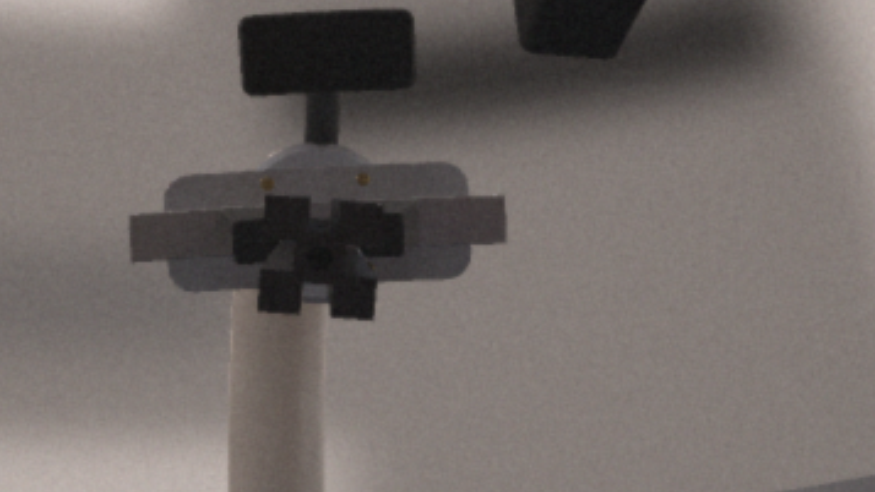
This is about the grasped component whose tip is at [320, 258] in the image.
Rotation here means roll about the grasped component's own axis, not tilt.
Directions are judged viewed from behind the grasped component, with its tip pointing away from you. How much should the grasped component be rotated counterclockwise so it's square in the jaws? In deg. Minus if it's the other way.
-8

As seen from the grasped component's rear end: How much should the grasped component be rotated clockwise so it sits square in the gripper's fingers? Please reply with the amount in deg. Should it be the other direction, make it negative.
+8

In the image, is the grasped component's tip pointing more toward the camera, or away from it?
toward

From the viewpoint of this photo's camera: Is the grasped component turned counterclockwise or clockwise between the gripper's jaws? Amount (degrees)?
clockwise, 8°

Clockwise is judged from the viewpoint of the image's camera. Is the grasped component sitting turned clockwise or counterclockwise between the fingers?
clockwise
